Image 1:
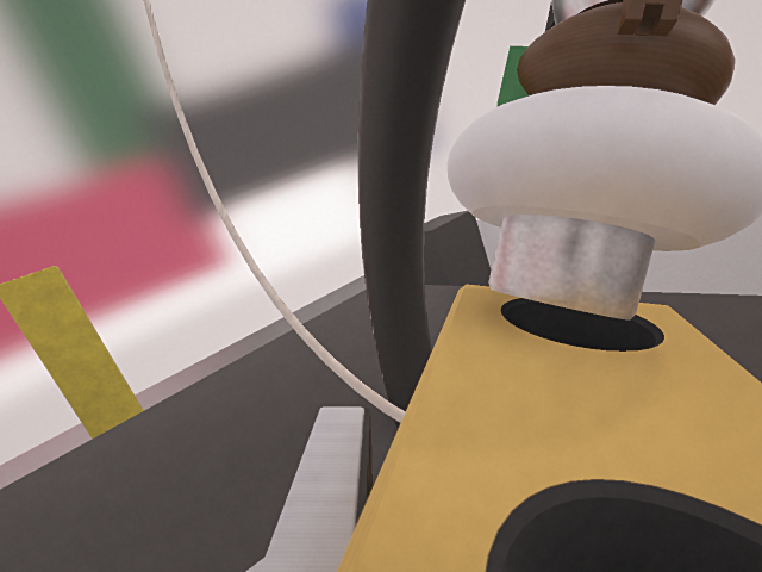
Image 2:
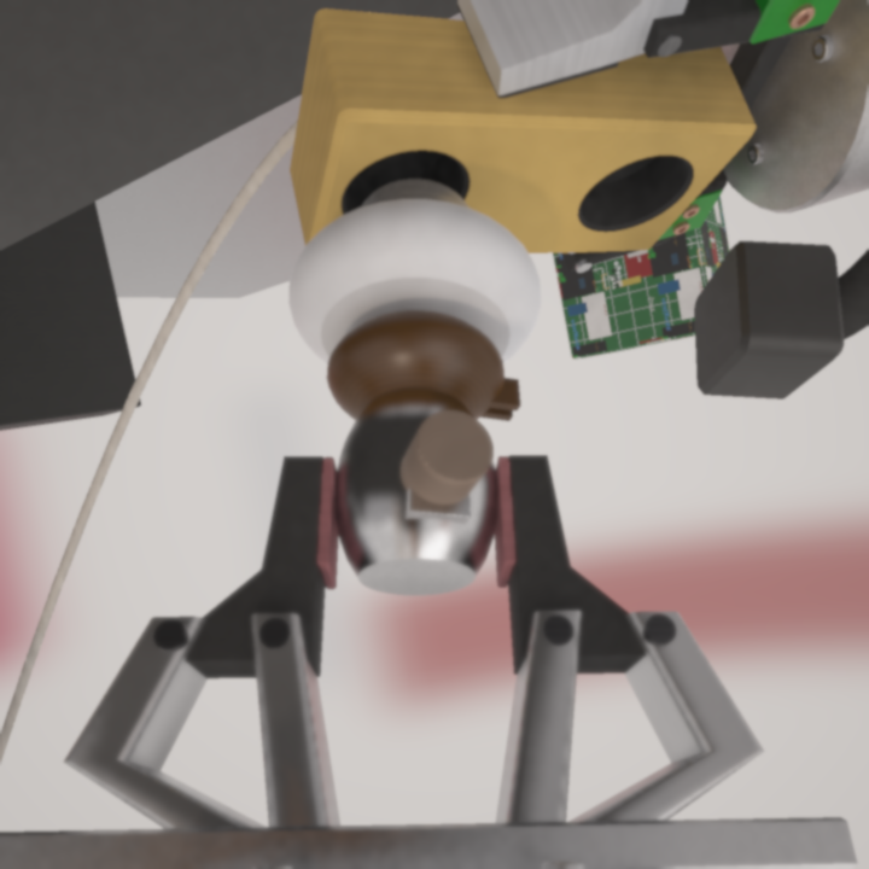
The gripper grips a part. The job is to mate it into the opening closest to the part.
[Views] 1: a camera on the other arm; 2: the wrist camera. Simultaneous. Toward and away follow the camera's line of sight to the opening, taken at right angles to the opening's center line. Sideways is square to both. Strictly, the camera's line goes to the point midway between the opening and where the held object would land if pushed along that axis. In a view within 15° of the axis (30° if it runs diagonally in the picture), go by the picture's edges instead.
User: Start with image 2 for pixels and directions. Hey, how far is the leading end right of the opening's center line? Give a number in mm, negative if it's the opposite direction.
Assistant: 0.4

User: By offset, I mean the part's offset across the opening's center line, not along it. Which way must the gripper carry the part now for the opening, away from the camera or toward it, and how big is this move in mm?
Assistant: Toward the camera, 4.9 mm.

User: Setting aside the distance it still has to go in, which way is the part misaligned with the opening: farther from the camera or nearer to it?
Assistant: Farther

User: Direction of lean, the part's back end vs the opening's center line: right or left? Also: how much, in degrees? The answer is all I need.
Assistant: left, 10.5 deg

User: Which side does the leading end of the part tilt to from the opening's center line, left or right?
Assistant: right

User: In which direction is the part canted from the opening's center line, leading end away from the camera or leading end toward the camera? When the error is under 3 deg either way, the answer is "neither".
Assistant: away

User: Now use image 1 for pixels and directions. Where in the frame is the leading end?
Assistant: (555, 303)

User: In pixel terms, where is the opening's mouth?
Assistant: (576, 318)

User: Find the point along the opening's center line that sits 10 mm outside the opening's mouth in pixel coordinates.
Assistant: (585, 266)

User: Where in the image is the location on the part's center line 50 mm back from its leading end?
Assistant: (624, 20)

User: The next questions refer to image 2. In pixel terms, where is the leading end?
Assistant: (415, 222)

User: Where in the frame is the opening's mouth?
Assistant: (406, 196)

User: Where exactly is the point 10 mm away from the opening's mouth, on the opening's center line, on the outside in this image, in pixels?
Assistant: (416, 237)

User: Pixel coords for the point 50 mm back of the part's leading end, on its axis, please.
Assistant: (416, 429)

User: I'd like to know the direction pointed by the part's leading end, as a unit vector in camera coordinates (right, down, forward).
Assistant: [-0.02, -0.88, 0.47]

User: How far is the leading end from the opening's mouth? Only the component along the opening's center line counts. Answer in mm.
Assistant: 3.3 mm

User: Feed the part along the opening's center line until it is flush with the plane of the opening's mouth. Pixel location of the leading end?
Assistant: (411, 209)

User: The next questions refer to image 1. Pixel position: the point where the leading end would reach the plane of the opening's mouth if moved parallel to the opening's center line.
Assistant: (552, 320)

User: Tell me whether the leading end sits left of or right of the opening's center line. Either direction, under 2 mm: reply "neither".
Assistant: left
